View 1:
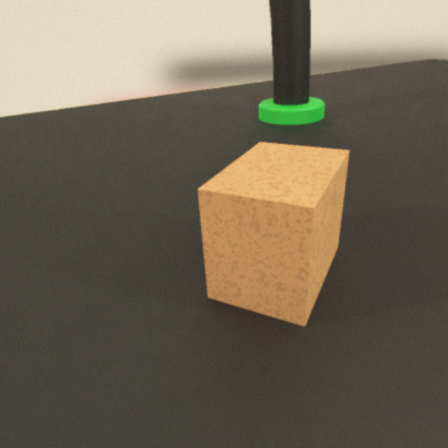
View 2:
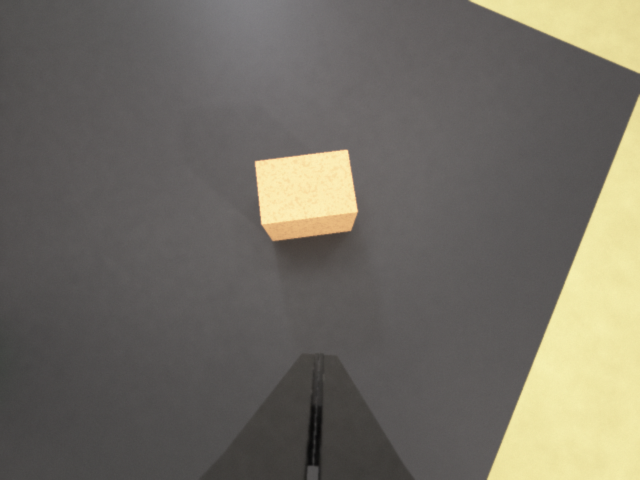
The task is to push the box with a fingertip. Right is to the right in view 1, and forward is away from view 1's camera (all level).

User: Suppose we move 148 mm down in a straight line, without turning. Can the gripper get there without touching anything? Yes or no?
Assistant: Yes
